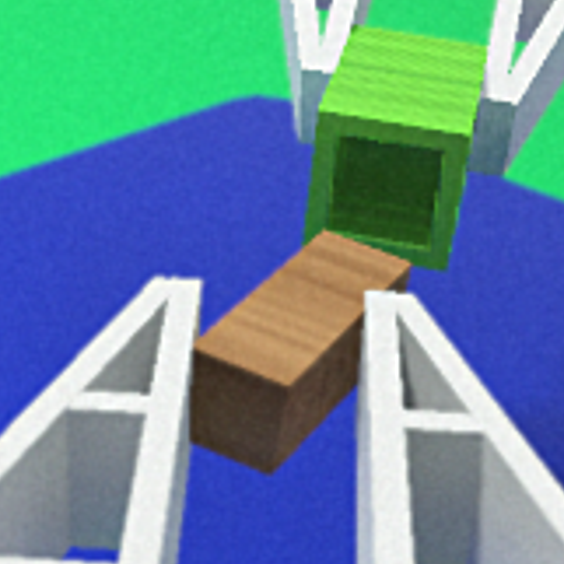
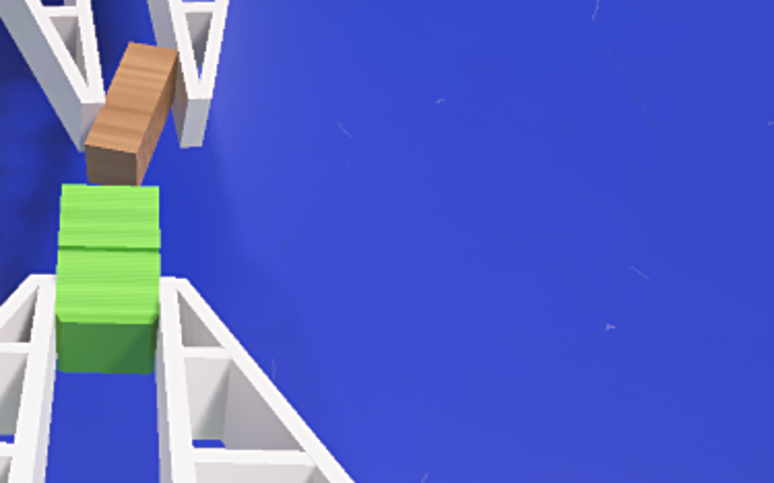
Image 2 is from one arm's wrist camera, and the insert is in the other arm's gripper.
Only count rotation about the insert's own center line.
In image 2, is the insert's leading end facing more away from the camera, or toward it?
toward

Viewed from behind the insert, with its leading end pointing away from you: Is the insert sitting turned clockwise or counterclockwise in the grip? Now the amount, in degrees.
clockwise, 7°
